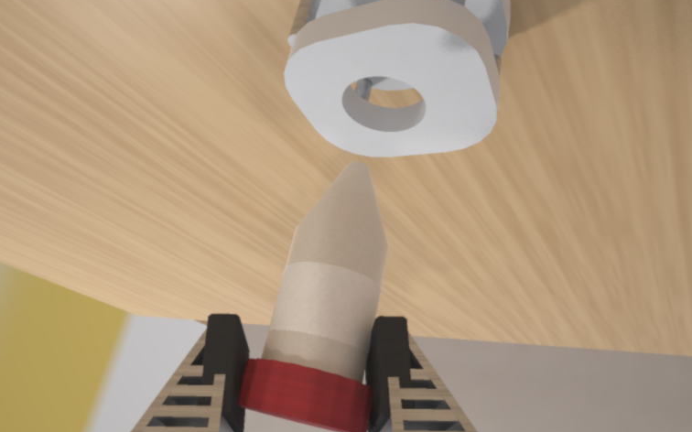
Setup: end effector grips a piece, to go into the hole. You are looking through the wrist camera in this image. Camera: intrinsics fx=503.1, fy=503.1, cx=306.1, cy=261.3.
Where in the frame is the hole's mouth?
(383, 106)
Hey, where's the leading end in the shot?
(358, 167)
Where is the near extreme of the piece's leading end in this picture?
(359, 162)
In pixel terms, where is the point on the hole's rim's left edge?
(341, 97)
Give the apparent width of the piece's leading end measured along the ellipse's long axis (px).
22
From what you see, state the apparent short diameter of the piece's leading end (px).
12
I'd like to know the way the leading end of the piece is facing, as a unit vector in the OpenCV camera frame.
[0.23, -0.92, 0.32]
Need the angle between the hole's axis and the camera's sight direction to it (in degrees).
53
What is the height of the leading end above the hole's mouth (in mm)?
23
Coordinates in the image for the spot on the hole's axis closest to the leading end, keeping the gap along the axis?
(365, 186)
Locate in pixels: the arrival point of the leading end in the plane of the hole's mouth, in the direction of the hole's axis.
(377, 83)
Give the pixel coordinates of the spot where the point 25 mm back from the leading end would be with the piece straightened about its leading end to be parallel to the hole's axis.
(334, 272)
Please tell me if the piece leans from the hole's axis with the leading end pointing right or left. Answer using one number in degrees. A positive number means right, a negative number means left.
0
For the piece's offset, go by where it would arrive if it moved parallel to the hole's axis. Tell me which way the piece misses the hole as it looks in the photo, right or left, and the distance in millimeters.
Left, 2 millimeters
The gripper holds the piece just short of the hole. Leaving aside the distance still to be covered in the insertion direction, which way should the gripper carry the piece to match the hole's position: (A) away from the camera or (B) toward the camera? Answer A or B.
A
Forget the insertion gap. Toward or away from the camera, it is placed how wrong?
Too much toward the camera
